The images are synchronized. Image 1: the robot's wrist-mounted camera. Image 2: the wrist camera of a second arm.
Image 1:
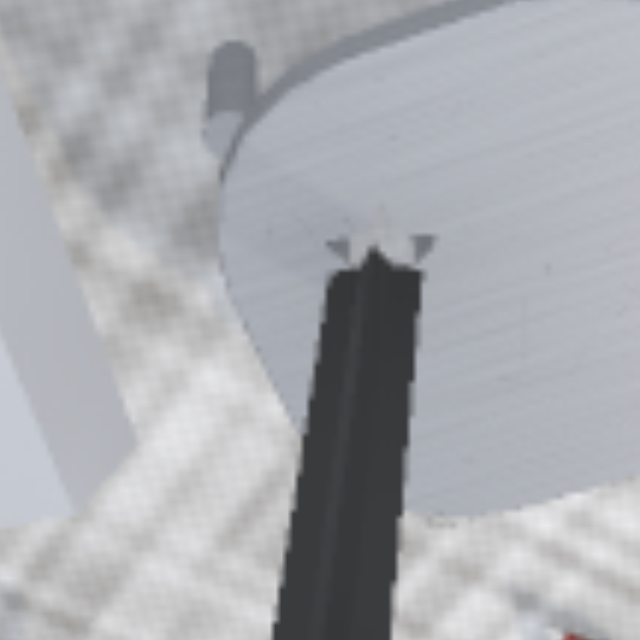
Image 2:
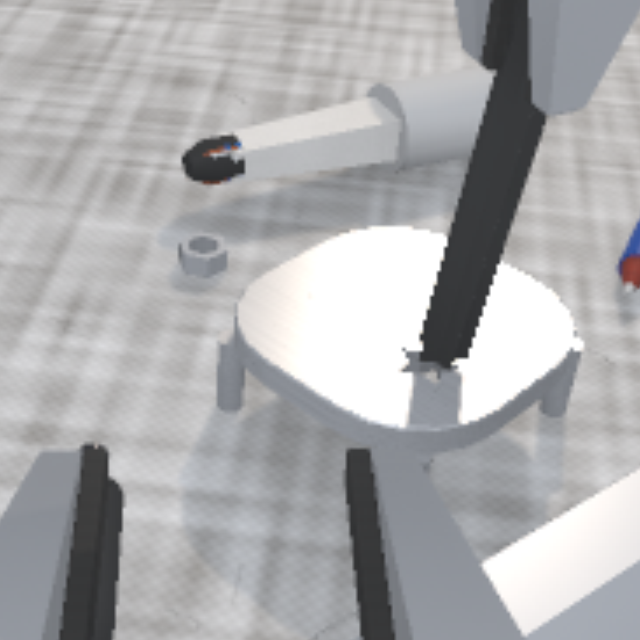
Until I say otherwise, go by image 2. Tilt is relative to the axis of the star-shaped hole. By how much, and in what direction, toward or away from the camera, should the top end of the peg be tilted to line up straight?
3° away from the camera
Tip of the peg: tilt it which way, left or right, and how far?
5° to the right
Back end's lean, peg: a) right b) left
a
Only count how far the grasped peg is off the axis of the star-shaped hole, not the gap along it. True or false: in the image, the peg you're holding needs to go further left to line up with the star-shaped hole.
True
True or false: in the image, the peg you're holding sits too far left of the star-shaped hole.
False
